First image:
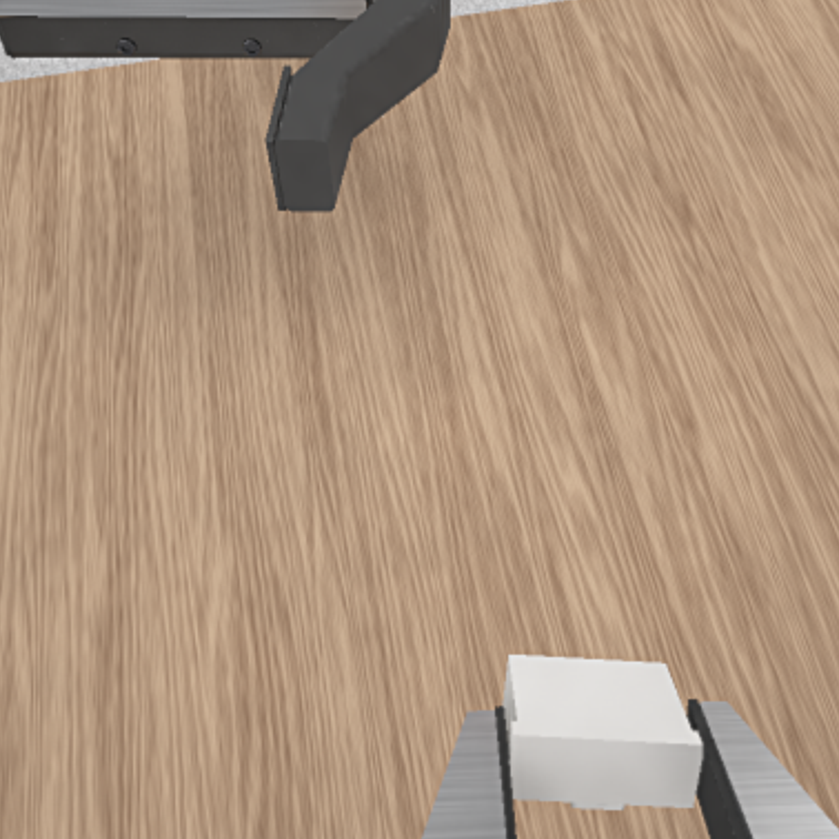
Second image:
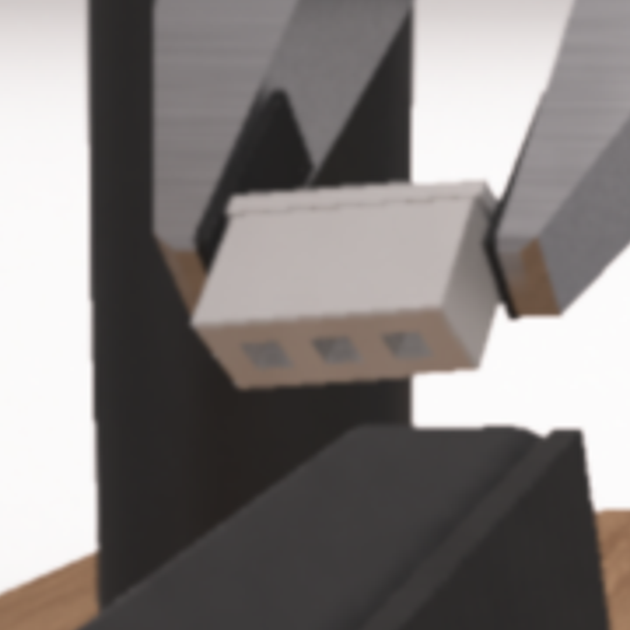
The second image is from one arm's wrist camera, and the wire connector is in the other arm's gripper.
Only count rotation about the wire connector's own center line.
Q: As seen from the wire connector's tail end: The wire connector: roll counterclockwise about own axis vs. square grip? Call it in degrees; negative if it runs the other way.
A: -6.4

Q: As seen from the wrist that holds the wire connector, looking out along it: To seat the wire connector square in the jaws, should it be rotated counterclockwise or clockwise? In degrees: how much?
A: counterclockwise, 6.4°

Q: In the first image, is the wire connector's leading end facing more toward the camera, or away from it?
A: away
